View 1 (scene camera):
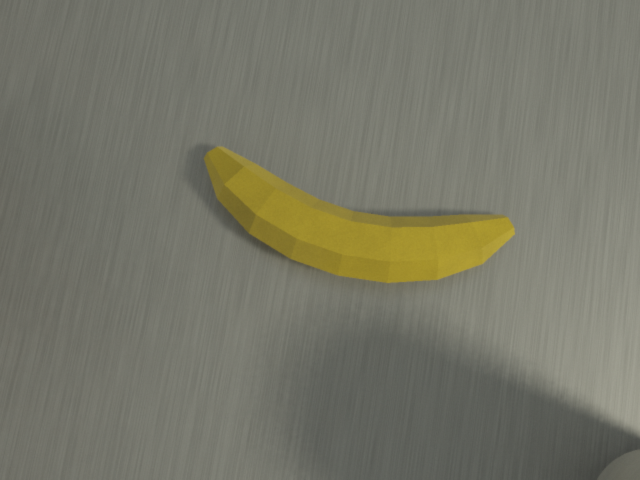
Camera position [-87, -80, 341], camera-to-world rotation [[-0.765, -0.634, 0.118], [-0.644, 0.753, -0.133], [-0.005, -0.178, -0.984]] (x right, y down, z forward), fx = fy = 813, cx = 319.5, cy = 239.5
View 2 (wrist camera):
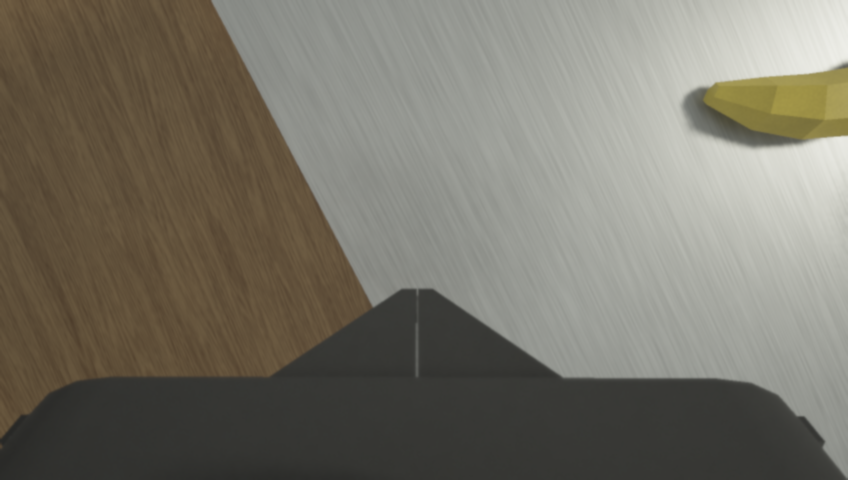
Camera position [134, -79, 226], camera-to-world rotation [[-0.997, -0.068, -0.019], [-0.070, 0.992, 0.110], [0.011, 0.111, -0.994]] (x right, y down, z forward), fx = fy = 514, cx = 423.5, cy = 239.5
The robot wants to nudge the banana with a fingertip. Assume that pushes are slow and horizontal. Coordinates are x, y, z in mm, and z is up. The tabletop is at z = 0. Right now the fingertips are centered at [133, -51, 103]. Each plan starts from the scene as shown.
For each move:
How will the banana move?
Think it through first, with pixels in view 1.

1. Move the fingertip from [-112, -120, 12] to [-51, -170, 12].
Center of mass: [349, 229]
Path: [435, 350] to [395, 162]
Looking along the push, its line passes 25 mm right of the center of mass.
Pushing on the right turns it counterclockwise.
Answer: It slides, and turns counterclockwise by about 45° (seen from above).

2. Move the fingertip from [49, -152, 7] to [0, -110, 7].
Center of mass: [349, 229]
Path: [190, 54] to [212, 195]
Looking along the push, its line passes 54 mm right of the center of mass.
Pushing on the right turns it counterclockwise.
Answer: It slides, and turns counterclockwise by about 15° (seen from above).
